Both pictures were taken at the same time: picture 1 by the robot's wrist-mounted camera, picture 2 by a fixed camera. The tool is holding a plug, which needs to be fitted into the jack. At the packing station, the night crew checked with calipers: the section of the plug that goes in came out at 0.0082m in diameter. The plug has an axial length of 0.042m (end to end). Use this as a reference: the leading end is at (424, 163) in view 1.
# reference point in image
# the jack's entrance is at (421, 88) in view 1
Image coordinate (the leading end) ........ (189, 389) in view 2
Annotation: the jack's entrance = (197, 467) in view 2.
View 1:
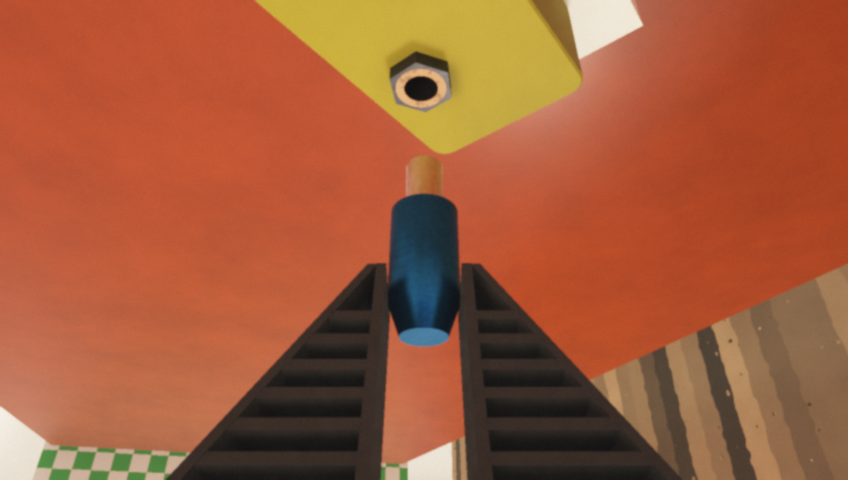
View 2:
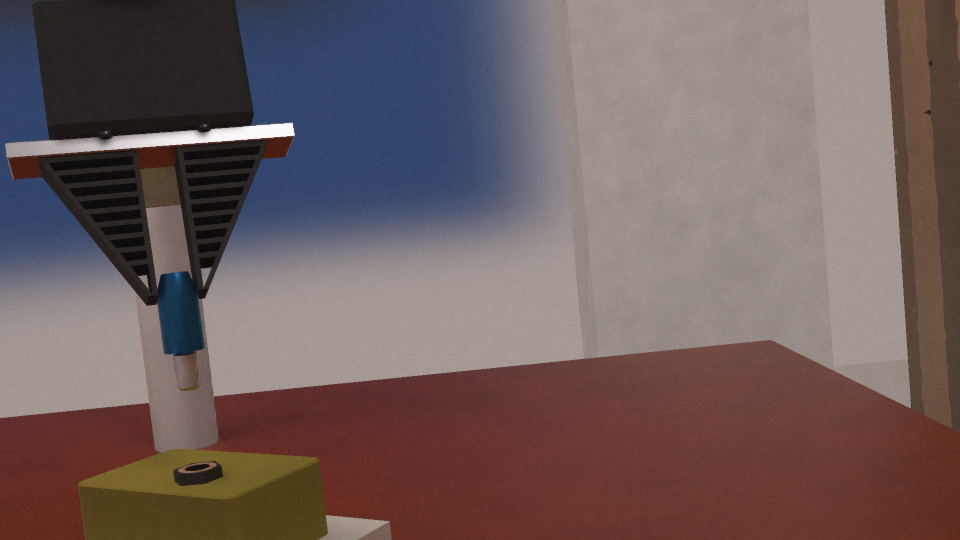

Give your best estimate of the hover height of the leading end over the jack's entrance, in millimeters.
28 mm
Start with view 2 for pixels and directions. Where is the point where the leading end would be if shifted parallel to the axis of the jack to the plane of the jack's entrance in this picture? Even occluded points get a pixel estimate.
(198, 464)
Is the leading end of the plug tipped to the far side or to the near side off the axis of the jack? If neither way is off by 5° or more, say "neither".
neither
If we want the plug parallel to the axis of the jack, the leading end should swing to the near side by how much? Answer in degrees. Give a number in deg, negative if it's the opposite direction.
-1.5
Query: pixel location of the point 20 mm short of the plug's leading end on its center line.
(182, 334)
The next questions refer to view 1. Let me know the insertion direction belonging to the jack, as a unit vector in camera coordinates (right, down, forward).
[0.00, -0.86, 0.51]
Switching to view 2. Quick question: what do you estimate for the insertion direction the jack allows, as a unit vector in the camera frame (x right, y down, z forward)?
[0.10, 0.99, 0.08]
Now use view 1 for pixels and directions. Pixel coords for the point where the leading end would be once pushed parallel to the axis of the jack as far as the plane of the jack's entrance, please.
(424, 77)
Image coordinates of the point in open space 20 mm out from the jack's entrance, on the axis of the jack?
(420, 148)
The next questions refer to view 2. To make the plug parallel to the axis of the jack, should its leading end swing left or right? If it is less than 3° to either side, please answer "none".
none
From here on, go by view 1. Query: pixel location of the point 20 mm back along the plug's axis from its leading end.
(424, 237)
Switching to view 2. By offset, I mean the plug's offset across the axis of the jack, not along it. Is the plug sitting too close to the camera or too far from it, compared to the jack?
Too far
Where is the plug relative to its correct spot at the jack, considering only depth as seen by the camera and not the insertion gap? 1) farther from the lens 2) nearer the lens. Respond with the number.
1
